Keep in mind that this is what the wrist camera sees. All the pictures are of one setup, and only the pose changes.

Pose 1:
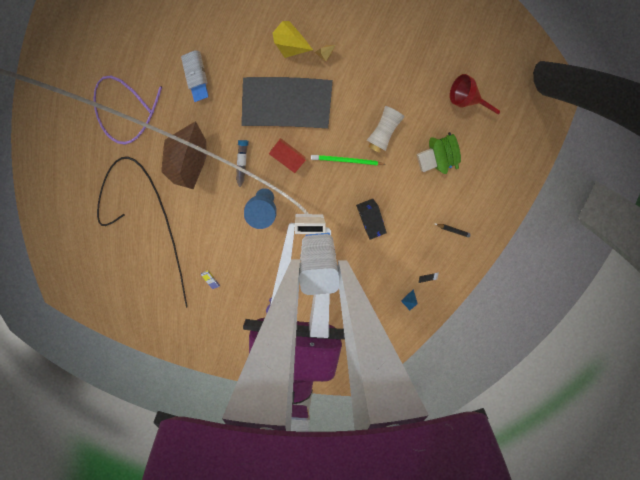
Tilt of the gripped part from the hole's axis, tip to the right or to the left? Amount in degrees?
Right, 3°
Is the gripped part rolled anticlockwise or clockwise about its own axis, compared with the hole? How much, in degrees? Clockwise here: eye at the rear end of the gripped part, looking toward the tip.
Anticlockwise, 7°
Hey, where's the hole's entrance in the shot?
[310, 228]
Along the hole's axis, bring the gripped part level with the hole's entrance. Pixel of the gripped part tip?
[316, 229]

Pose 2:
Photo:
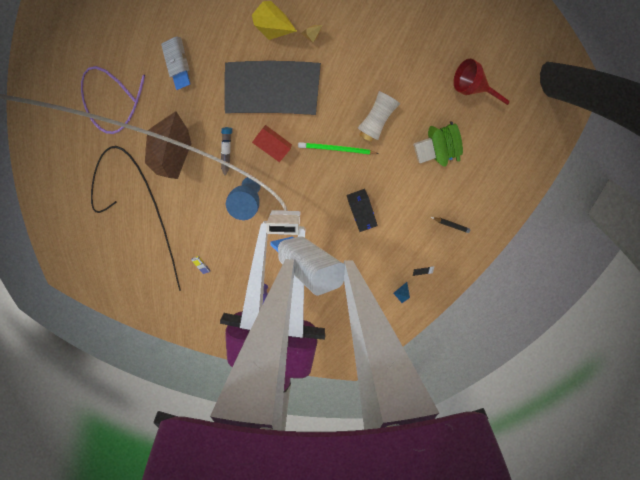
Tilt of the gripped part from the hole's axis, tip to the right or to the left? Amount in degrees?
Left, 30°
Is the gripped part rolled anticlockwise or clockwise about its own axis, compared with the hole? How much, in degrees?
Anticlockwise, 1°
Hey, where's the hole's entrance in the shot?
[282, 229]
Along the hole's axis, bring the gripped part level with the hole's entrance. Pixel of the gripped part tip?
[283, 234]

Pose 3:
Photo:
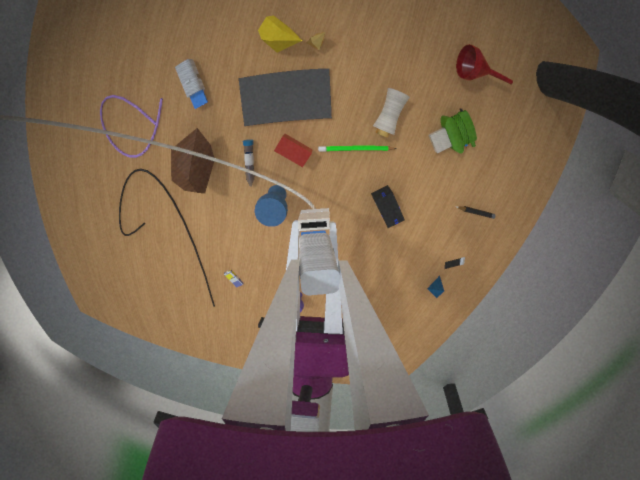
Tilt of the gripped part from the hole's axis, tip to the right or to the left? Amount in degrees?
Left, 7°
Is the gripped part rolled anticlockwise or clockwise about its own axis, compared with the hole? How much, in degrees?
Clockwise, 2°
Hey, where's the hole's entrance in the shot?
[313, 224]
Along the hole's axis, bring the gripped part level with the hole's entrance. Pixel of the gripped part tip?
[314, 228]

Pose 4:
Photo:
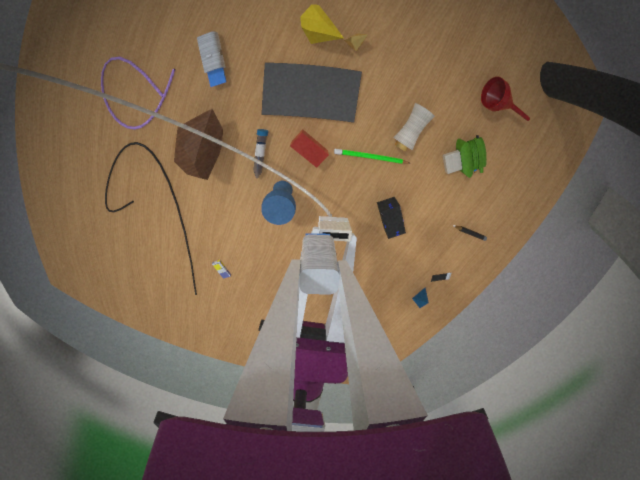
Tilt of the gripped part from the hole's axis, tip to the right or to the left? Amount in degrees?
0°
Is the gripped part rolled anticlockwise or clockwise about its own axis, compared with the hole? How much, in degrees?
Anticlockwise, 2°
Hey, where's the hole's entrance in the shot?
[335, 235]
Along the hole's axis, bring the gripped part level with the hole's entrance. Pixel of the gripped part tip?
[317, 234]

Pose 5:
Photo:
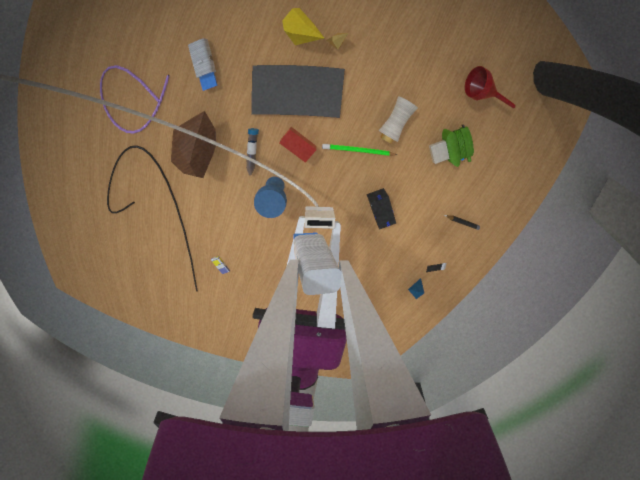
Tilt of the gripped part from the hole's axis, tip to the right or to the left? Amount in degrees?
Left, 10°
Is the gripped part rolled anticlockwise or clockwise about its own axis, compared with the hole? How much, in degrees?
0°
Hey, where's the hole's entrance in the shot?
[319, 223]
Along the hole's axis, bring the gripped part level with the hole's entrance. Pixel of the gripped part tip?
[305, 225]

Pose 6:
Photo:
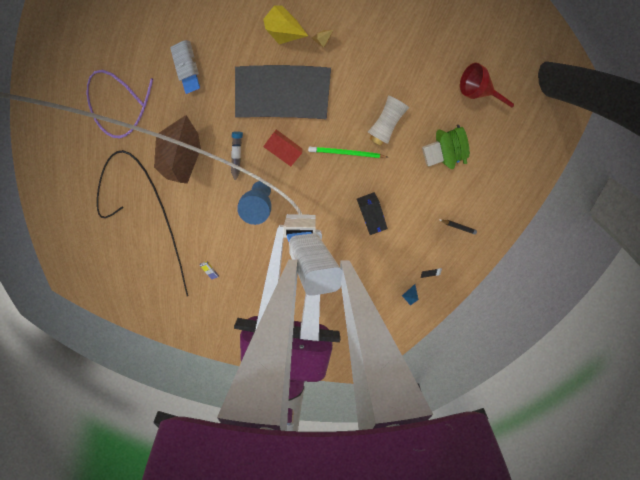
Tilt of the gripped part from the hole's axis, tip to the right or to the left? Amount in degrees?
Left, 16°
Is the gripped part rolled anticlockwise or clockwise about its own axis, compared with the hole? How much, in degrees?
Anticlockwise, 1°
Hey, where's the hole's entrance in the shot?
[299, 232]
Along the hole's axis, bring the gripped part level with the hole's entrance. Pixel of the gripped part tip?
[299, 232]

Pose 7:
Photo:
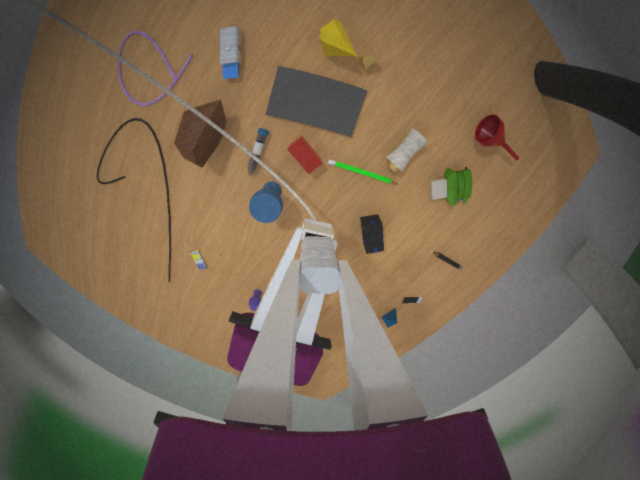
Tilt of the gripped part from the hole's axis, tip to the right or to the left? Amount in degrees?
0°
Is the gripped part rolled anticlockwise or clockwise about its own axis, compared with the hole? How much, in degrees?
Anticlockwise, 12°
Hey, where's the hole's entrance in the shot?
[317, 237]
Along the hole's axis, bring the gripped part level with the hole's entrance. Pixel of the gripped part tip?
[316, 234]

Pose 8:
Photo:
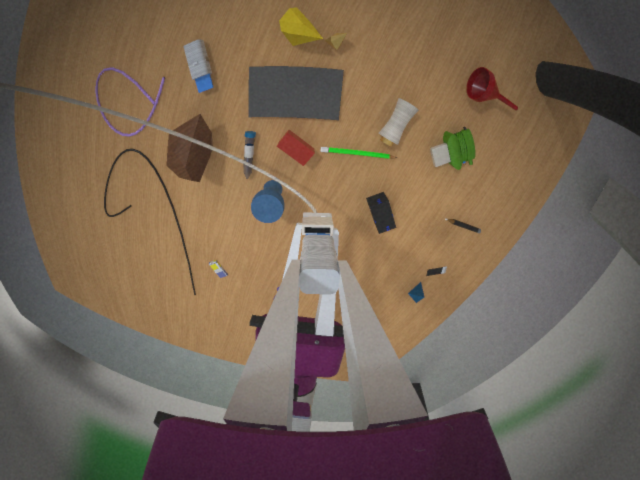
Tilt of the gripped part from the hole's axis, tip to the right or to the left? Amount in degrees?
0°
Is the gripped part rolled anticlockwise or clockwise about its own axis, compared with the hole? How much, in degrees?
0°
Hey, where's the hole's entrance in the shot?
[317, 230]
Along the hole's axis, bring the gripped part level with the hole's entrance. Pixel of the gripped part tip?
[317, 230]
